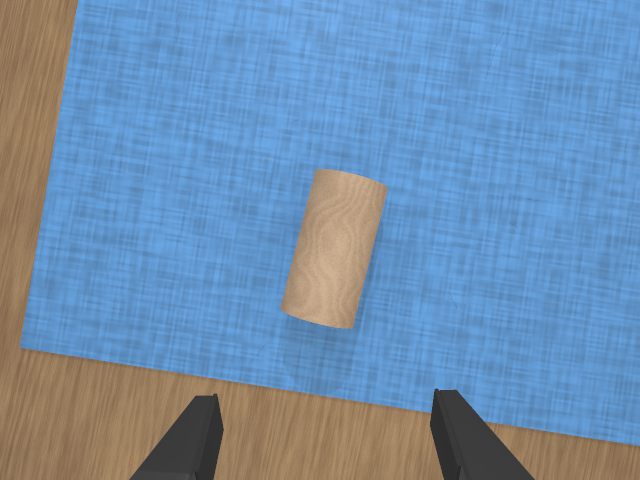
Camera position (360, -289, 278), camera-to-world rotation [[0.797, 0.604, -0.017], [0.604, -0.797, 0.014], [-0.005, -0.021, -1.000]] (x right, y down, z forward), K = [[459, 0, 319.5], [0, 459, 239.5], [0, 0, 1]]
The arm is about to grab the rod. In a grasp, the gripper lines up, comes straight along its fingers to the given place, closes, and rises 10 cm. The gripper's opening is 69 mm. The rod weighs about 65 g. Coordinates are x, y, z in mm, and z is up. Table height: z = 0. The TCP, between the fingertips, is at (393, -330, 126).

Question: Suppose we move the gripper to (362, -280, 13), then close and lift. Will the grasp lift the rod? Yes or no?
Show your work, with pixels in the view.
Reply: Open fingertips: (274, 241) and (394, 238)
Their height above the table: 13 mm
Way in: clear.
The fingers overlap it by 37 mm from their tips.
Width at the pads: 48 mm
Once gripped, the pads press on it about 10° from head-on.
Weight: about 65 g
Center of mass: (334, 248)
The pads can hold that.
Answer: Yes
